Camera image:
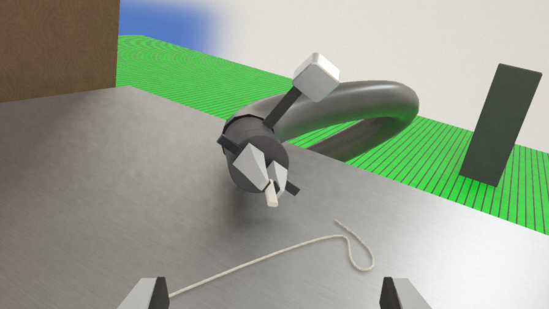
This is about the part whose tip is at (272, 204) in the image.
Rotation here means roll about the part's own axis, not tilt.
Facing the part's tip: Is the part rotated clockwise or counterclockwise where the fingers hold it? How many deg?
29° counterclockwise

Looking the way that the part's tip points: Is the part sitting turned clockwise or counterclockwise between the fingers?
Clockwise

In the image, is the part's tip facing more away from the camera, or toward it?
Toward
